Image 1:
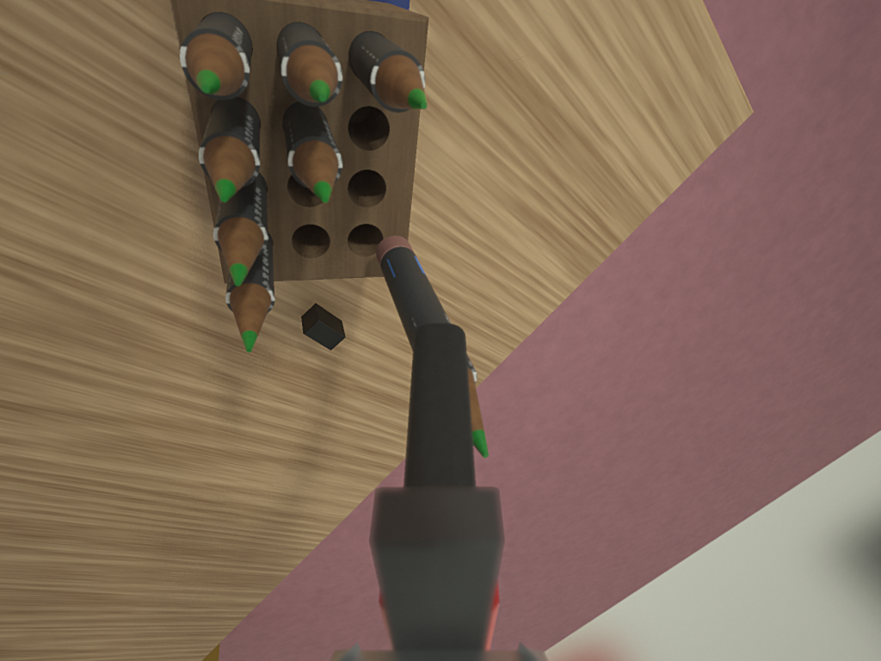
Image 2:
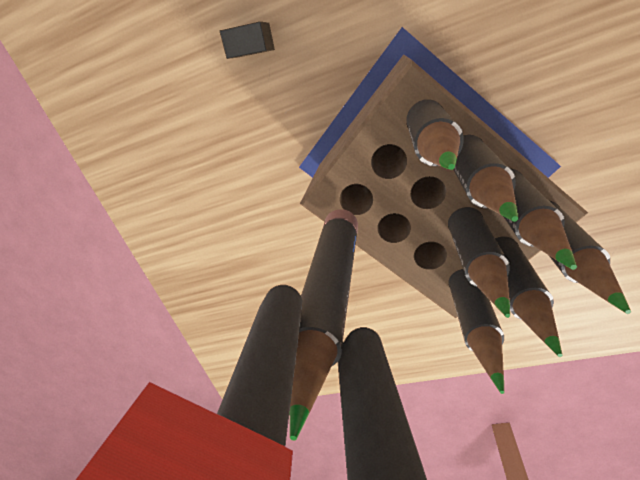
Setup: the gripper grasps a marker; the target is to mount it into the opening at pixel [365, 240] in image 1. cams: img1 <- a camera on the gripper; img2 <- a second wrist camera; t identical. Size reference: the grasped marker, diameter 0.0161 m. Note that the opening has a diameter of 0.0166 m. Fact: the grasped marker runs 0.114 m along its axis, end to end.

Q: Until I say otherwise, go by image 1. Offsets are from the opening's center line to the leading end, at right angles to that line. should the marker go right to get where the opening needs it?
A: no

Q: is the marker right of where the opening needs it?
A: yes

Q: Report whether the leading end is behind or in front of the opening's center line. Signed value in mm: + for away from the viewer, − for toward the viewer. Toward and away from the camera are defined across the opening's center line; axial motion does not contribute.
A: 4
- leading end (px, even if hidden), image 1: [393, 251]
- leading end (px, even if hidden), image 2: [341, 224]
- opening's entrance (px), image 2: [356, 199]
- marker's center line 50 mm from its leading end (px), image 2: [328, 281]
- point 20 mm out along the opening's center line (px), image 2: [353, 215]
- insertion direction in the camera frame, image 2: [0.14, -0.45, 0.88]
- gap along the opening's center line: 11 mm
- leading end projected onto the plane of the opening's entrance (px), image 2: [343, 215]
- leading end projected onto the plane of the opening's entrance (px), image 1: [388, 239]

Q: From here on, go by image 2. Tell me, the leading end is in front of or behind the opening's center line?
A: behind

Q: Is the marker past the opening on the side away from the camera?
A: Yes
